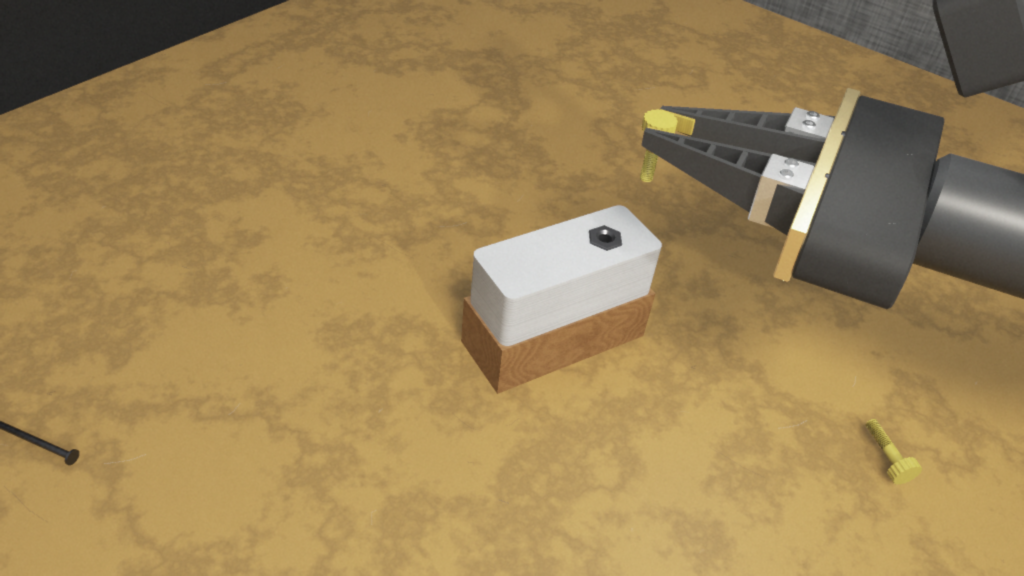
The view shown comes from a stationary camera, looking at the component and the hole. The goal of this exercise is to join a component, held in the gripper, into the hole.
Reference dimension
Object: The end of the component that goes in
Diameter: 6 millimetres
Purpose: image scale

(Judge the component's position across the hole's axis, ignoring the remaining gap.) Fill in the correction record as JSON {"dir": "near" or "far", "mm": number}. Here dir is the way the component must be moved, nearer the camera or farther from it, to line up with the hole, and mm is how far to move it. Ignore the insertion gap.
{"dir": "far", "mm": 2.0}
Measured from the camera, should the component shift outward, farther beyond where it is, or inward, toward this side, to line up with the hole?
Outward
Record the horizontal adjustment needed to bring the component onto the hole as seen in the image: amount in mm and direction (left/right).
12.2 mm left
